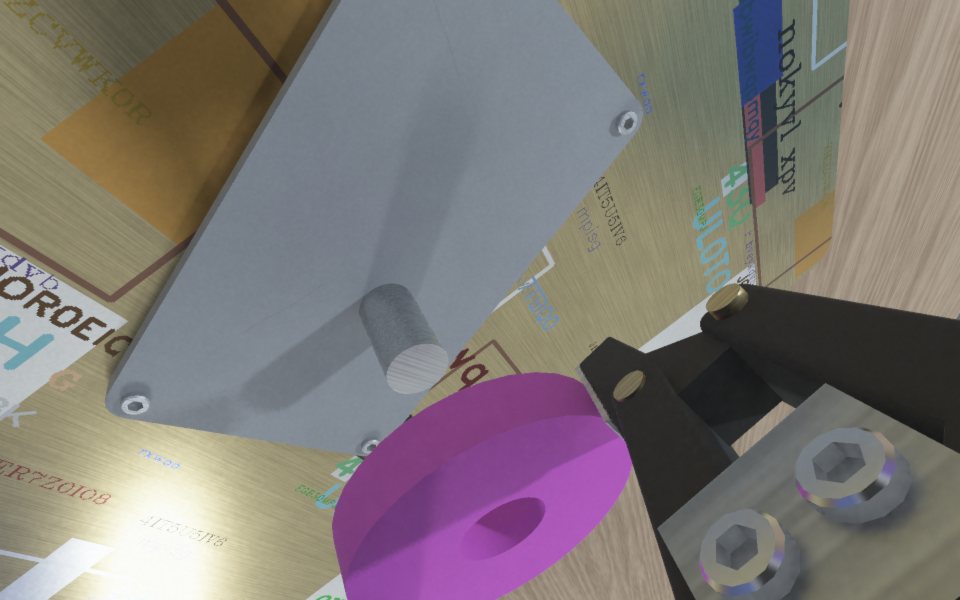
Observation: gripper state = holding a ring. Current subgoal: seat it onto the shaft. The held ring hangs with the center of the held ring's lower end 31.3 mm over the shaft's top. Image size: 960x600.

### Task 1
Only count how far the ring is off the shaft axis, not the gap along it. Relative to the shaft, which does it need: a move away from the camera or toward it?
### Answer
away

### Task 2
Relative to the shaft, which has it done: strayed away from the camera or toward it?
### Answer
toward

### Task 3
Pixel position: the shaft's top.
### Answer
(418, 369)

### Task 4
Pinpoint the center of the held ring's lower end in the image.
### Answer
(479, 481)

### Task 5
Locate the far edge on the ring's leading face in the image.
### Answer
(507, 537)

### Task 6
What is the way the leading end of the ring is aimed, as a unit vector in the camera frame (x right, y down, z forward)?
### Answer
[-0.42, -0.55, 0.72]

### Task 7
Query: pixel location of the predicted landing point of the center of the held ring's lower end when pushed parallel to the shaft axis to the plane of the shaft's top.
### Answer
(417, 361)

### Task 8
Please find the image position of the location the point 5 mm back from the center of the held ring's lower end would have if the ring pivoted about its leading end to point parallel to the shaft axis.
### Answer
(492, 507)
